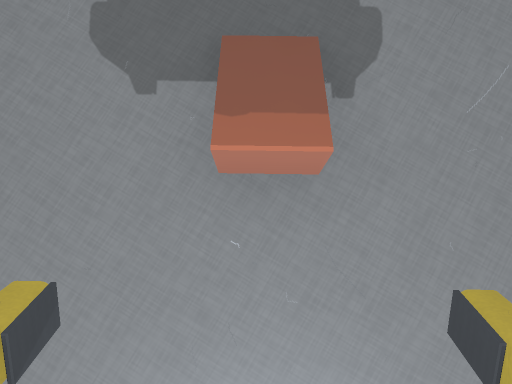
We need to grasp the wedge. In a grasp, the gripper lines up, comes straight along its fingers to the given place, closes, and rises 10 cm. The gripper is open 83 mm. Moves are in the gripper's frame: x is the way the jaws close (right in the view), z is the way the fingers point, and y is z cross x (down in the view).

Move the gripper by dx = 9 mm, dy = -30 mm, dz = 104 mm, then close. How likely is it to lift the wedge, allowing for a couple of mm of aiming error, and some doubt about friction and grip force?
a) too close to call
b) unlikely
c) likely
a
